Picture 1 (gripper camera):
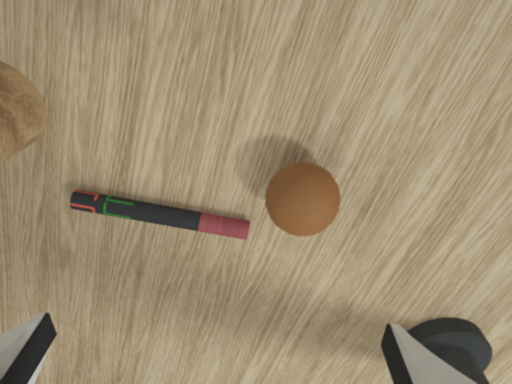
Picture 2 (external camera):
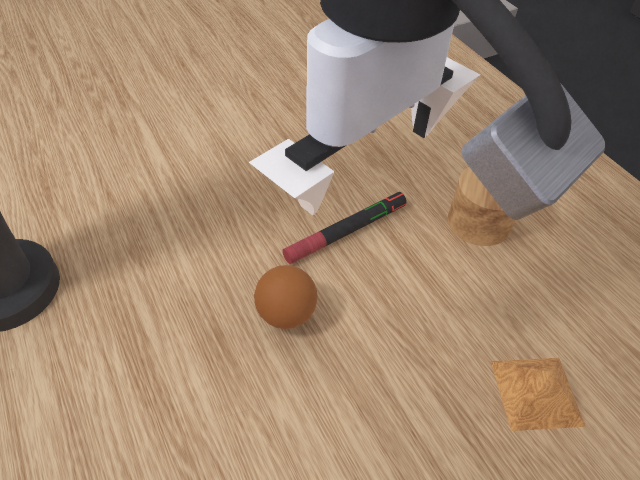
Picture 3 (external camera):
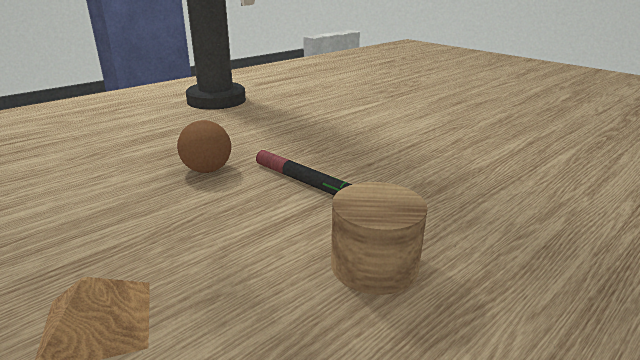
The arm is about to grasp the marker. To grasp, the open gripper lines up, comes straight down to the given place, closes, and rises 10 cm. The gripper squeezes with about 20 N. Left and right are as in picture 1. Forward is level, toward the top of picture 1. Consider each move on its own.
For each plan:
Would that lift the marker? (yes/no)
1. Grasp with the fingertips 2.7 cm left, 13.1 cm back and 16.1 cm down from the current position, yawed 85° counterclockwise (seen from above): no
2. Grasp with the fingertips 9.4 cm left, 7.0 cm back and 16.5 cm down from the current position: no
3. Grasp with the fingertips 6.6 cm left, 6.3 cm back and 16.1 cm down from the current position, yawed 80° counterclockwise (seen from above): yes
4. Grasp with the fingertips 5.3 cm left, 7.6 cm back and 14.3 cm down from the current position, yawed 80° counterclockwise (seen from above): no
